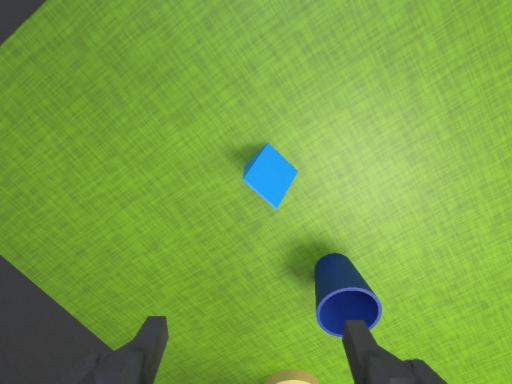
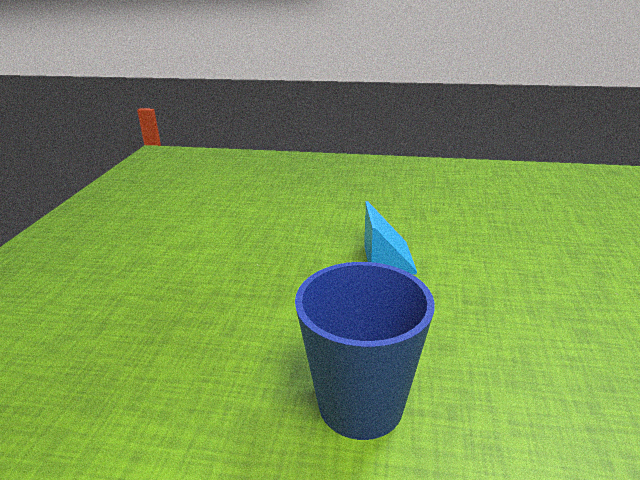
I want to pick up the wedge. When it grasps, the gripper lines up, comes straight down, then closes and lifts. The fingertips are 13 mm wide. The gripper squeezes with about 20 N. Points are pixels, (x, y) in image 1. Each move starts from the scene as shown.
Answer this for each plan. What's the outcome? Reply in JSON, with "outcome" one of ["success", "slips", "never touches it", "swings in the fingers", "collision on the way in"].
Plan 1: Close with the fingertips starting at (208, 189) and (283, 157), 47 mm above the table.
{"outcome": "never touches it"}
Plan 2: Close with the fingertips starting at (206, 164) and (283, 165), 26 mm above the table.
{"outcome": "slips"}
